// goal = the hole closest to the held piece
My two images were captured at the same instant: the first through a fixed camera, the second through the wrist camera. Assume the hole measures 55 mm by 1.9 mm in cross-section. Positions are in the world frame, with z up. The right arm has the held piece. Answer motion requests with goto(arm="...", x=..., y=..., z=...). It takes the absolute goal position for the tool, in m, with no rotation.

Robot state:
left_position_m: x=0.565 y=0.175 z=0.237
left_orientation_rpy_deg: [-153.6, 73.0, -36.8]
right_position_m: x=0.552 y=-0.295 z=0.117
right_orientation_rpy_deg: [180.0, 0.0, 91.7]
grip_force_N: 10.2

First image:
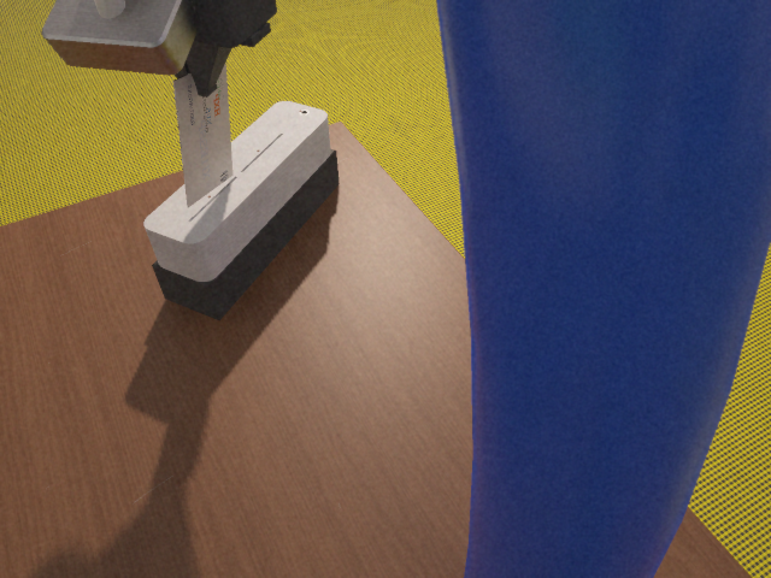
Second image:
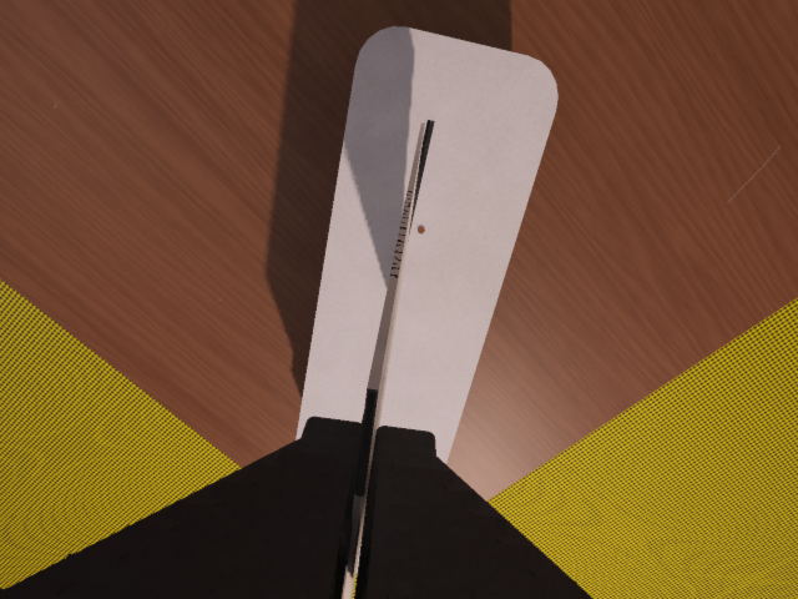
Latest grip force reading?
10.2 N
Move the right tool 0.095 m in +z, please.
goto(arm="right", x=0.552, y=-0.295, z=0.212)
